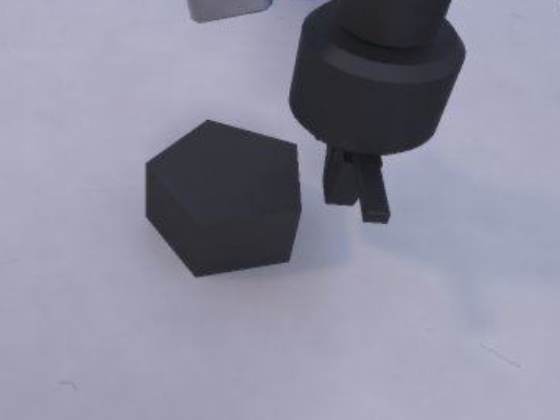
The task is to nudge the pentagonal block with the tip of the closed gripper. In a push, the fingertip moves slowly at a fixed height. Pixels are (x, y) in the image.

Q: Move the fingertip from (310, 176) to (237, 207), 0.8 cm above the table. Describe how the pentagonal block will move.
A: It slides along with almost no turn.
